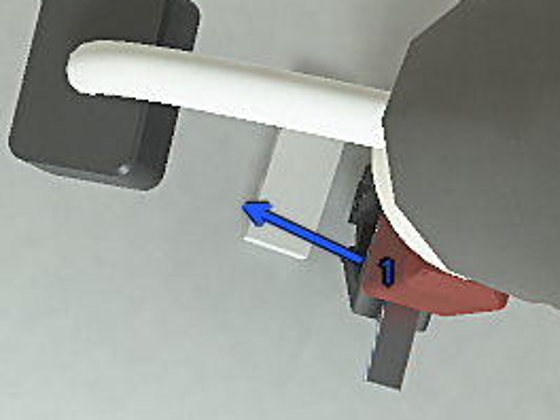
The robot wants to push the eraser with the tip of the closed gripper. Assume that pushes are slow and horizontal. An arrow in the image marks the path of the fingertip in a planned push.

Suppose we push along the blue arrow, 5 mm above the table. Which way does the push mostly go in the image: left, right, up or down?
left

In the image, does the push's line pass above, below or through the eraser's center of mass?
Below it

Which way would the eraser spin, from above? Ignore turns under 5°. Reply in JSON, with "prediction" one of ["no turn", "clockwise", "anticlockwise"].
{"prediction": "clockwise"}
